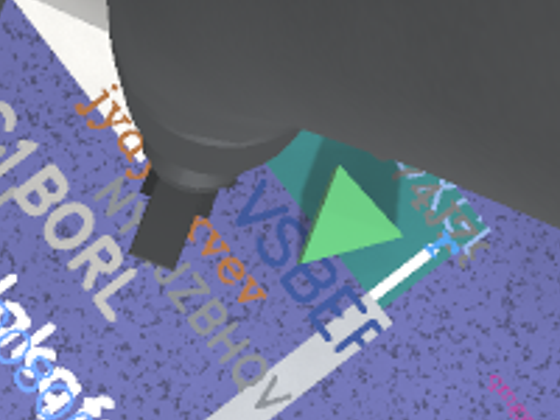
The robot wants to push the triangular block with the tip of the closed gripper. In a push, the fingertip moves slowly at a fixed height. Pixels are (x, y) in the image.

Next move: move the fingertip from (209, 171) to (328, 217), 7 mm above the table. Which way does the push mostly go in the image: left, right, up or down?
right

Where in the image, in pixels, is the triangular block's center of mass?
(344, 222)

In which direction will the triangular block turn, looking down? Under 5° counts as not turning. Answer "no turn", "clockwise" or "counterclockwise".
no turn
